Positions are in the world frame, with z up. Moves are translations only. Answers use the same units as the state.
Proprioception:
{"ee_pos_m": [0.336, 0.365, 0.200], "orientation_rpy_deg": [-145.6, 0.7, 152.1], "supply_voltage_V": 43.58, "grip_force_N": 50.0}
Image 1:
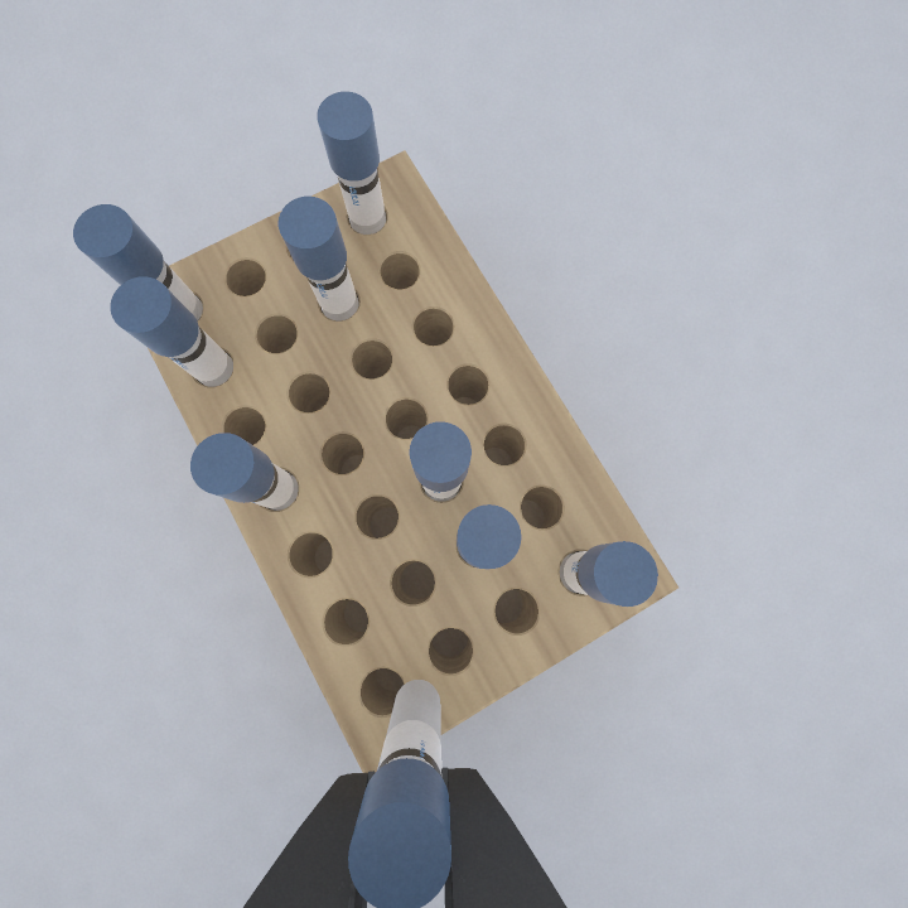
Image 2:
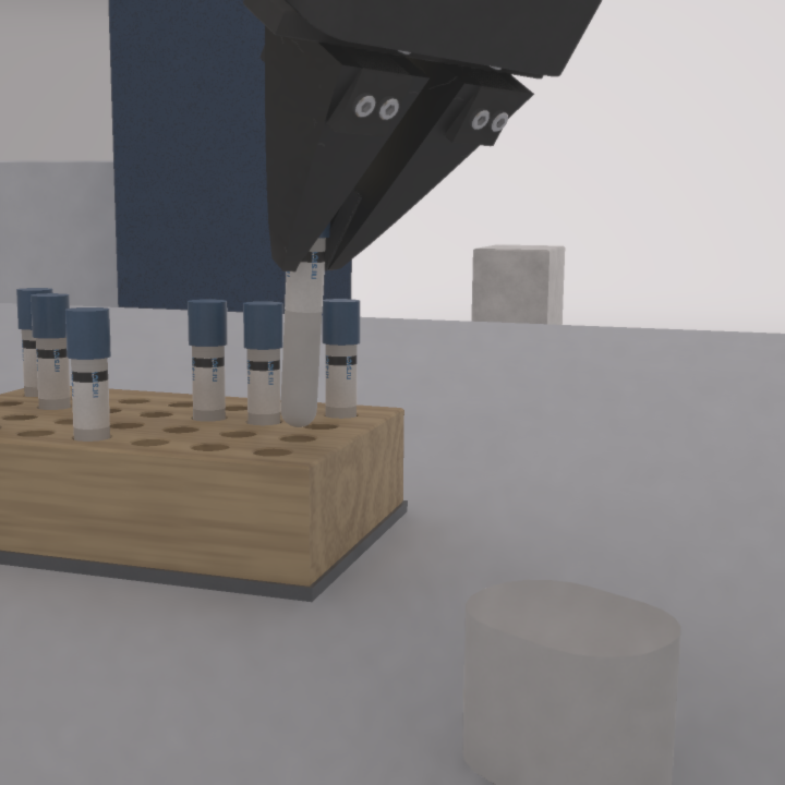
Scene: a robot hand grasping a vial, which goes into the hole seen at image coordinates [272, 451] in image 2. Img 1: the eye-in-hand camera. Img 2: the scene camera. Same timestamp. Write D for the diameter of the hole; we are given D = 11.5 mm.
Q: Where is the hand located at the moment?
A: [0.336, 0.365, 0.200]
